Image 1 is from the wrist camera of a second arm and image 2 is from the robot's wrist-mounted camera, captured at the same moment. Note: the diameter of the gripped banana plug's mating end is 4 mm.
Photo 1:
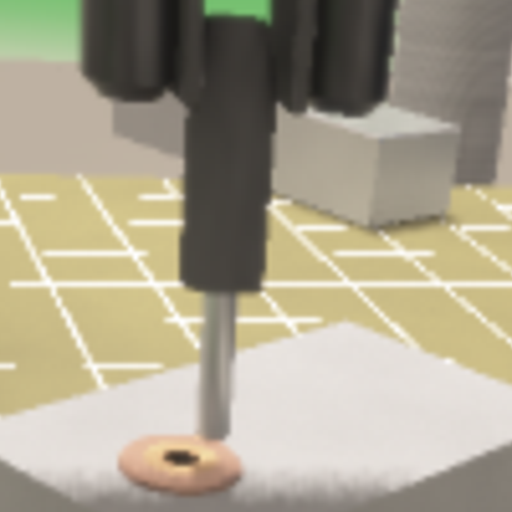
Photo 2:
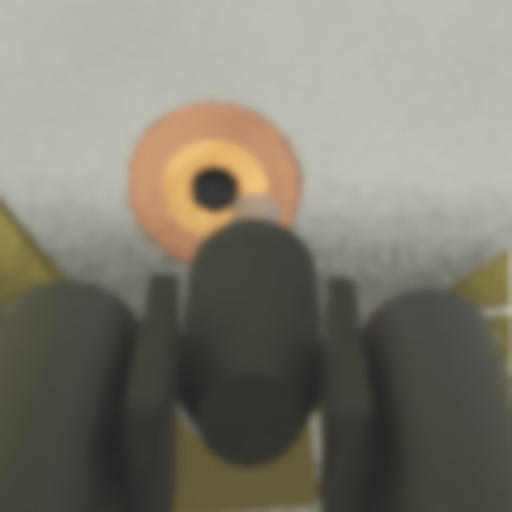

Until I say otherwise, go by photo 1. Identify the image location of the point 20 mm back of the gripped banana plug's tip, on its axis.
(222, 267)
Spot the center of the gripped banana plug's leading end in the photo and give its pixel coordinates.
(212, 438)
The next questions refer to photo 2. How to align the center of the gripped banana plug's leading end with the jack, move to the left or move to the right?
Left
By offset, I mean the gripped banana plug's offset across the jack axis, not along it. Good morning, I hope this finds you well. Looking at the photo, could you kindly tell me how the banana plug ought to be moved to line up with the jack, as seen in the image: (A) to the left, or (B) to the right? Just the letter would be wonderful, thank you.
A
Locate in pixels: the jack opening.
(215, 189)
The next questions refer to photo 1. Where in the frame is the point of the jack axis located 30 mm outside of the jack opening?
(197, 202)
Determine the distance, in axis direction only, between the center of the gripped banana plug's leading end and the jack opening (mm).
2.9
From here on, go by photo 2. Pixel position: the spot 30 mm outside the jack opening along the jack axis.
(202, 339)
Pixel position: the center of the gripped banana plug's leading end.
(255, 212)
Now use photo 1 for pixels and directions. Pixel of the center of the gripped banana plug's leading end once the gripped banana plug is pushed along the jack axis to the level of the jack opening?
(210, 461)
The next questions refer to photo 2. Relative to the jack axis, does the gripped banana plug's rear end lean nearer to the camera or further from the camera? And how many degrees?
5.2° nearer
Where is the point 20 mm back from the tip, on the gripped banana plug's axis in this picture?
(253, 287)
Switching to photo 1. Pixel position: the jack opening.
(180, 458)
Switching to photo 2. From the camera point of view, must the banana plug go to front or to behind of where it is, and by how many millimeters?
To front, 0.8 mm
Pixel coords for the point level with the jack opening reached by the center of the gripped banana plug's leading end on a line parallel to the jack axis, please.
(255, 200)
